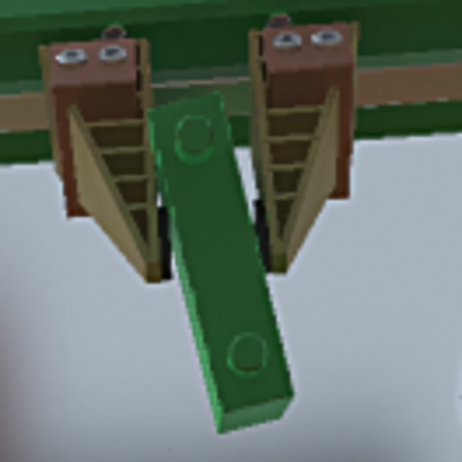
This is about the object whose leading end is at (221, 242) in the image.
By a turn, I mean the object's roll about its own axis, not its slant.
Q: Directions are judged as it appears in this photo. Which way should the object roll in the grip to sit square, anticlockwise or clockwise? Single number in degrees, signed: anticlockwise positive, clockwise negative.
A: -10
